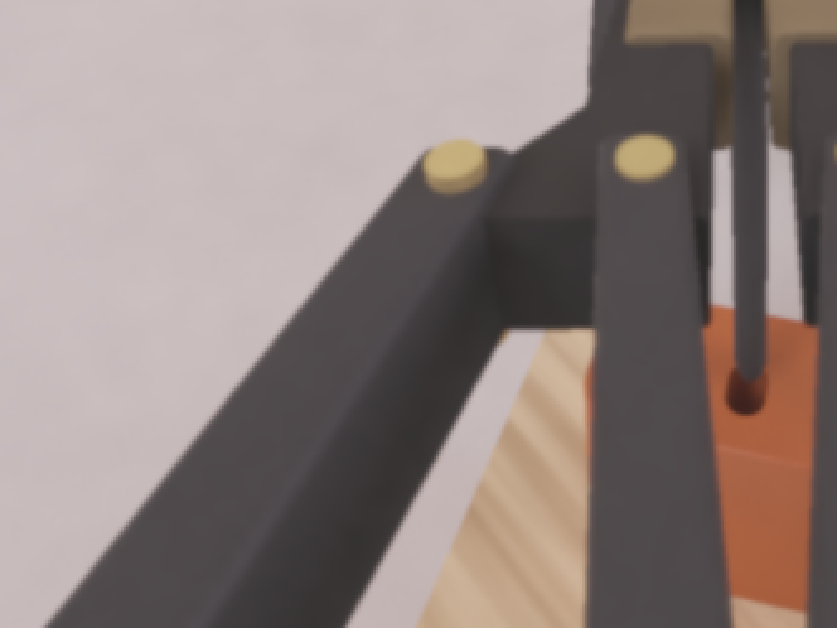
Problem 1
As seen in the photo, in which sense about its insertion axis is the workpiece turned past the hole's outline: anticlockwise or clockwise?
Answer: anticlockwise
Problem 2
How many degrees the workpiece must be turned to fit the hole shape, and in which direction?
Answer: 11° clockwise
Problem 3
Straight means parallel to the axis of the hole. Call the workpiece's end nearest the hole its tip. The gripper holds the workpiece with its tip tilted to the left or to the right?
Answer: The tip is tilted to the right.
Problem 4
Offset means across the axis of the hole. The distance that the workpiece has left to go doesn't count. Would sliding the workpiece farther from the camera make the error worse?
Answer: Yes
